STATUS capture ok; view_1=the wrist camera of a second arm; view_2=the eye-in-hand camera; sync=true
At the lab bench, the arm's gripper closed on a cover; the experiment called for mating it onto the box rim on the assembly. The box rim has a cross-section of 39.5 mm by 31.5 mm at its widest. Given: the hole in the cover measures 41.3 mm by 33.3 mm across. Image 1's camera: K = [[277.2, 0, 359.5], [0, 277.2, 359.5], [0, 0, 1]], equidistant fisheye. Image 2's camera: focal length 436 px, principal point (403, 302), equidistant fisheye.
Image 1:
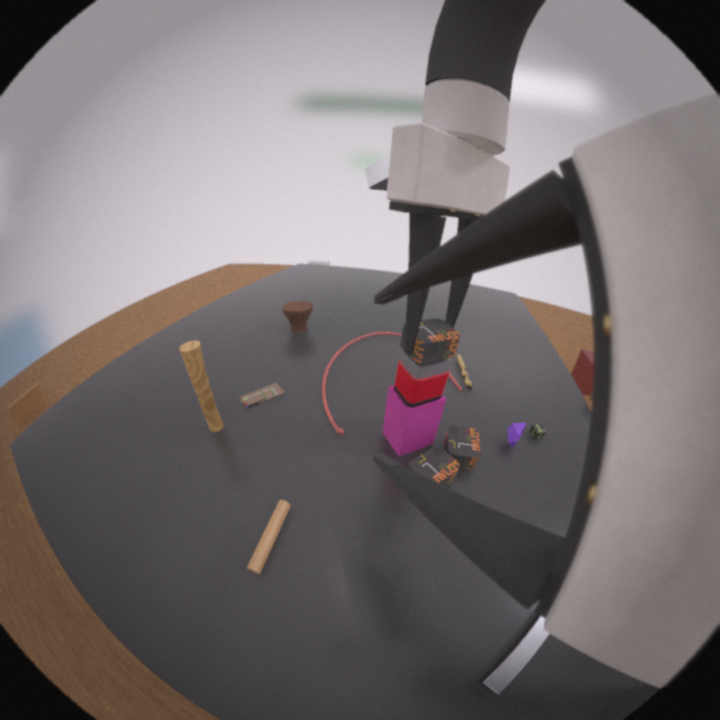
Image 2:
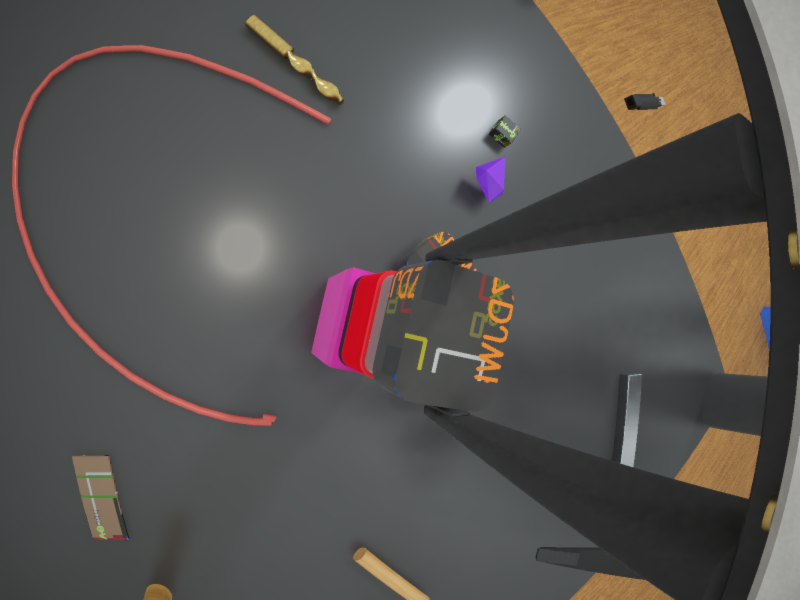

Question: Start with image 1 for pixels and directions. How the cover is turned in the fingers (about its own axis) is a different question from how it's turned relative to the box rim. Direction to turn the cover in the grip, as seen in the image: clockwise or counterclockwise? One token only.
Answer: counterclockwise
